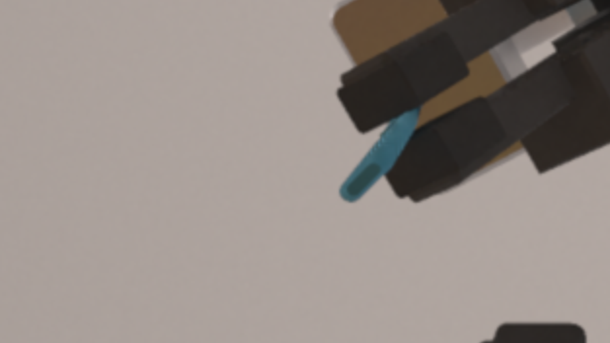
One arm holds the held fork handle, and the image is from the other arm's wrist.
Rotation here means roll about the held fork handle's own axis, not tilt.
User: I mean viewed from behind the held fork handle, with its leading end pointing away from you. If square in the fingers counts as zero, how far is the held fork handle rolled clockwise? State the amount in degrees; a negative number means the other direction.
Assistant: +17
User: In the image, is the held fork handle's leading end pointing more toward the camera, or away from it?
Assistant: Toward
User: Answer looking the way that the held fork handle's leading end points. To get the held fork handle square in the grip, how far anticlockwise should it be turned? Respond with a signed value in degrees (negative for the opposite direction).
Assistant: +17
